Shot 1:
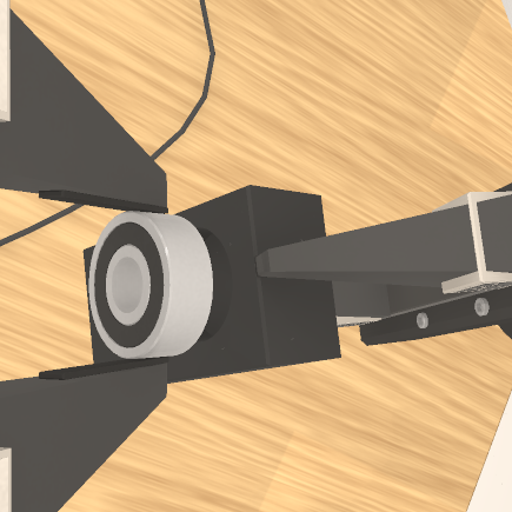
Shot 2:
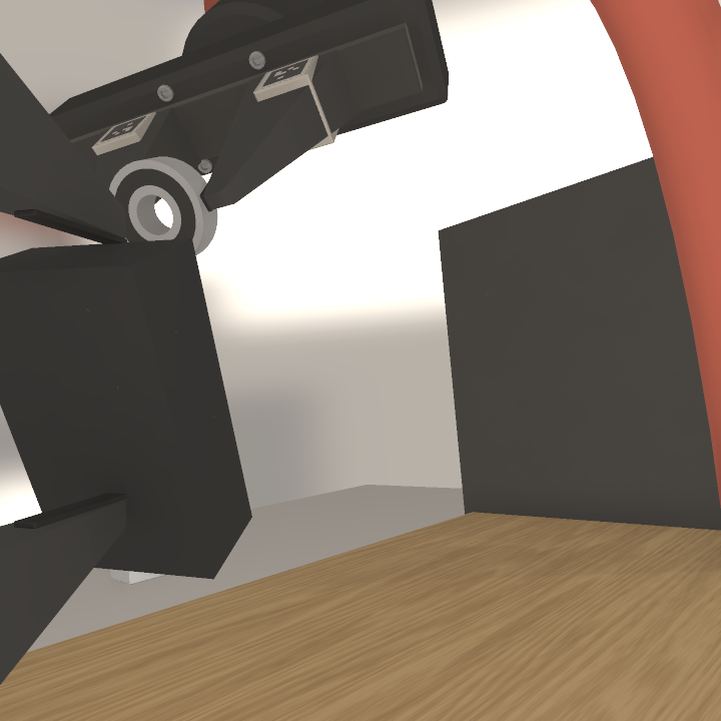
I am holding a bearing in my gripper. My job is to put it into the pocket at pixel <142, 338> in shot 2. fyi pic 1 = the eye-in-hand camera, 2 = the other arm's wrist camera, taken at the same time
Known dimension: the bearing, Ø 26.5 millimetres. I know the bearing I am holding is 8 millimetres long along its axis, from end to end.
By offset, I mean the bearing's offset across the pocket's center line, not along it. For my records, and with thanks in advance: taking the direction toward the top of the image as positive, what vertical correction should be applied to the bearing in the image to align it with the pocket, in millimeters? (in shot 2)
-24 mm
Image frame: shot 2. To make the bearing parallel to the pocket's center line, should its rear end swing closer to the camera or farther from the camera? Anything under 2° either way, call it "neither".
neither
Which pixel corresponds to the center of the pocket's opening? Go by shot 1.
[195, 284]
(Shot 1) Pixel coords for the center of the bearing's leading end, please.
[168, 285]
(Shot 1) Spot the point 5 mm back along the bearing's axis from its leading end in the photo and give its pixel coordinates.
[144, 285]
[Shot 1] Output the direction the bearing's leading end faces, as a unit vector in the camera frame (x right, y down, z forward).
[0.59, 0.00, 0.81]
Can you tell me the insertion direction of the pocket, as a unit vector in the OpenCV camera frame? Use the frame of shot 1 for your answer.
[0.59, -0.01, 0.81]
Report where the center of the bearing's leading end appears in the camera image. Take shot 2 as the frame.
[154, 215]
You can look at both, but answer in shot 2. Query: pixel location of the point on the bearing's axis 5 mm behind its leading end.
[165, 211]
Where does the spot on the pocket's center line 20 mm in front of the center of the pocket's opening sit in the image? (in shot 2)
[184, 310]
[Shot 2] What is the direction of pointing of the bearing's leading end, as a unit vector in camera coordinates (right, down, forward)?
[-0.23, 0.41, -0.88]
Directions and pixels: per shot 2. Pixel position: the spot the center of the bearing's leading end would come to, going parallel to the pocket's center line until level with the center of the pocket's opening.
[97, 234]
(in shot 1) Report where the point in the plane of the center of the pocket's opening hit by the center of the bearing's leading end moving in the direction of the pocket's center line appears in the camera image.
[265, 285]
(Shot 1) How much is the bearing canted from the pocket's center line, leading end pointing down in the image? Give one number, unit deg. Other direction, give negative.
0
